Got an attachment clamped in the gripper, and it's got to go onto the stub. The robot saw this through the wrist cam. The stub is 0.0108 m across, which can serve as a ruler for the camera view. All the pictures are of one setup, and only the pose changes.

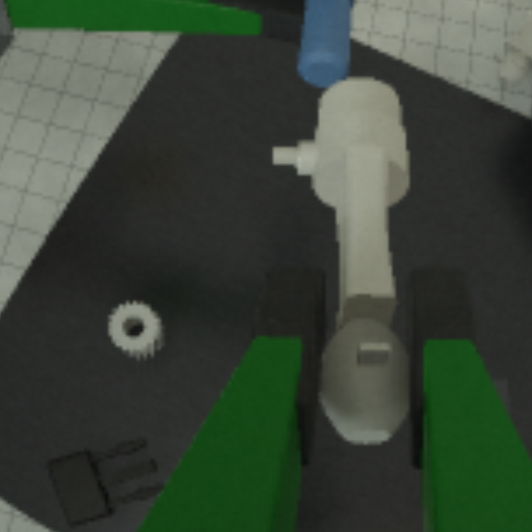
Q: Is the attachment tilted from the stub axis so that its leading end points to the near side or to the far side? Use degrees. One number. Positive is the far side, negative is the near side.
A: 0
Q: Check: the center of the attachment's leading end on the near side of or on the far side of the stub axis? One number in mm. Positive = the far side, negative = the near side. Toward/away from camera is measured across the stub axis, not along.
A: 2.9
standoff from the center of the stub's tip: 5.4 mm

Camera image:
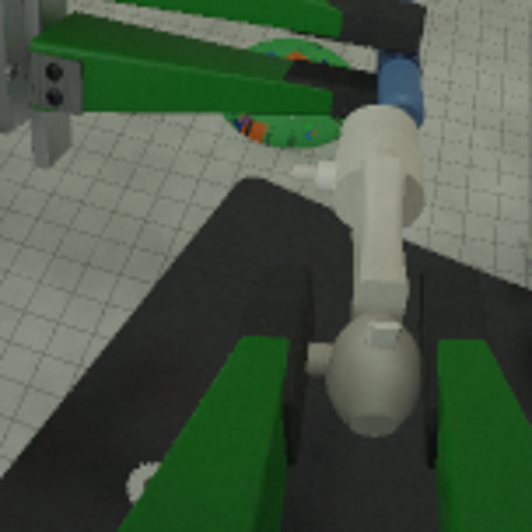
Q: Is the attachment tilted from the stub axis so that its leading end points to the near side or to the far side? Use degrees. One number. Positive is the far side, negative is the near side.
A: -10
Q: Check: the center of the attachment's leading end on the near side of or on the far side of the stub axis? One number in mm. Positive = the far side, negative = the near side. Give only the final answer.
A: -0.7
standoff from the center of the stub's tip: 8.8 mm

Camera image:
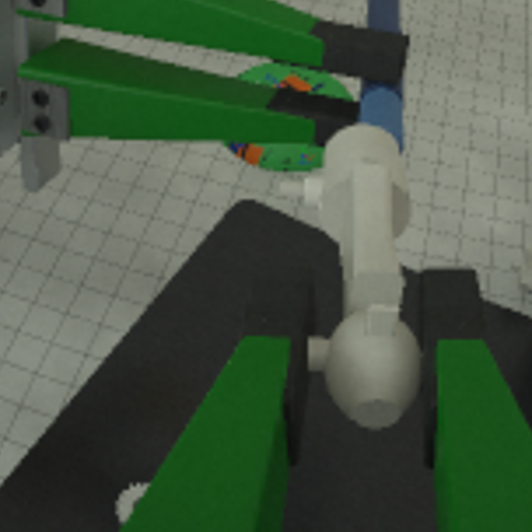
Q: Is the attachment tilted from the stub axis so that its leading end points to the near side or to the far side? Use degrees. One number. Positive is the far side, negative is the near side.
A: -4
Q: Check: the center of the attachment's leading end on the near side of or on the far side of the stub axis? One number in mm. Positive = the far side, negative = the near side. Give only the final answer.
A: -0.9
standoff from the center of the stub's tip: 5.5 mm

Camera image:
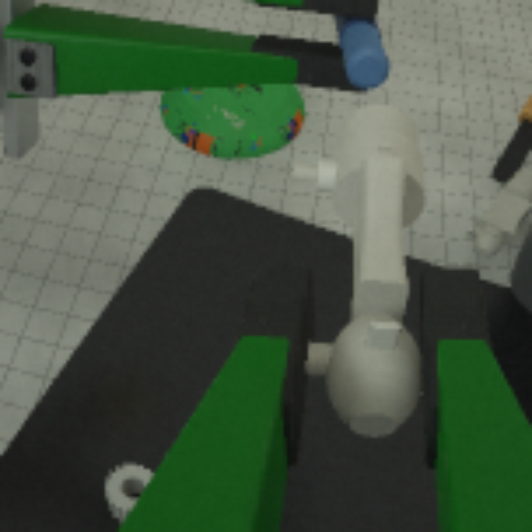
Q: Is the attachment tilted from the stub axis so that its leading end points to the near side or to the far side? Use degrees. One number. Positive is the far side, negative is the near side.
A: -11
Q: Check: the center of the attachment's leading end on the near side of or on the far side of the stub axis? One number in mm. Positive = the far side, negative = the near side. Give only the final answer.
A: 5.0
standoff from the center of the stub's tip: 25.3 mm

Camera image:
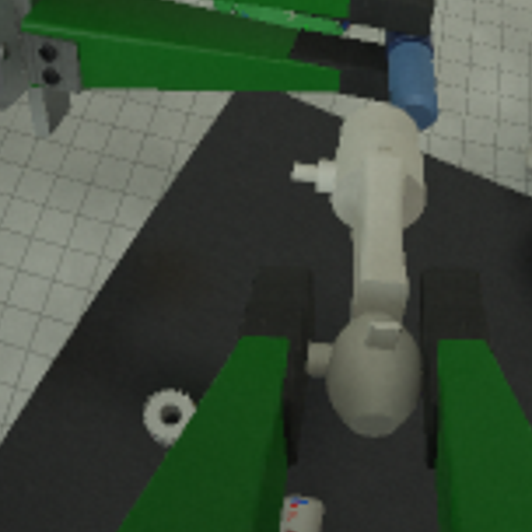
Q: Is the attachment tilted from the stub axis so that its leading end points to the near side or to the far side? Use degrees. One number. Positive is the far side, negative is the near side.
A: 1
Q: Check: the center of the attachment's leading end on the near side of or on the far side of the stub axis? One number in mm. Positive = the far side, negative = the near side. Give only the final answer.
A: 1.1
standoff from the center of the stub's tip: 4.0 mm

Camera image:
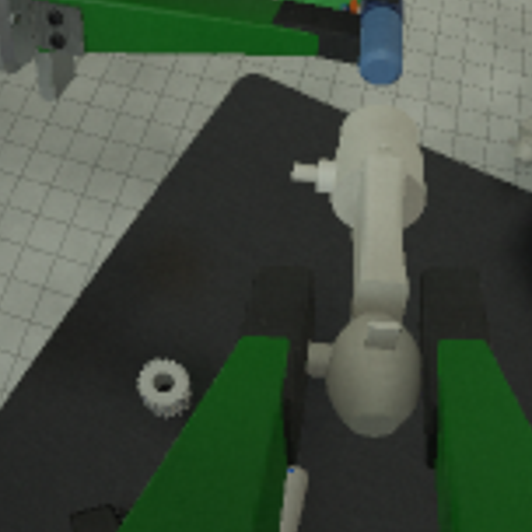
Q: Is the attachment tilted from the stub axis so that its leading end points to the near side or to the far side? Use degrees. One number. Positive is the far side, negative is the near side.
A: 0
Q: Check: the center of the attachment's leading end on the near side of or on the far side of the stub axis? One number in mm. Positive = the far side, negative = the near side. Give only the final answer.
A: 0.0
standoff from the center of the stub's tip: 24.3 mm

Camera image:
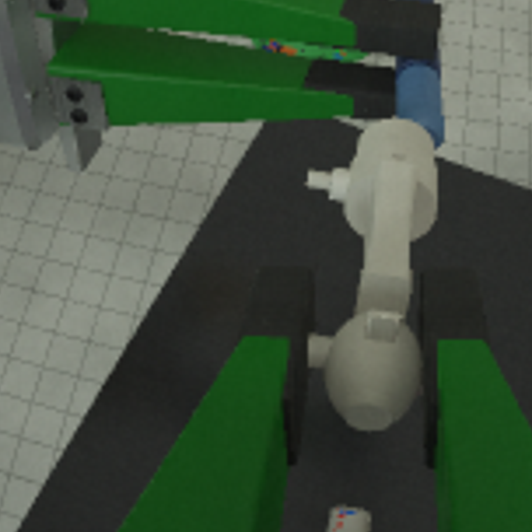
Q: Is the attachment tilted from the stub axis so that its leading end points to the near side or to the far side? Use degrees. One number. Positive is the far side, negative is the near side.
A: 6
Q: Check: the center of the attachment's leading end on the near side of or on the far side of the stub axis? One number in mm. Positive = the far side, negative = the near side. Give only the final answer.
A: -2.8
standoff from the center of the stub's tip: 6.3 mm
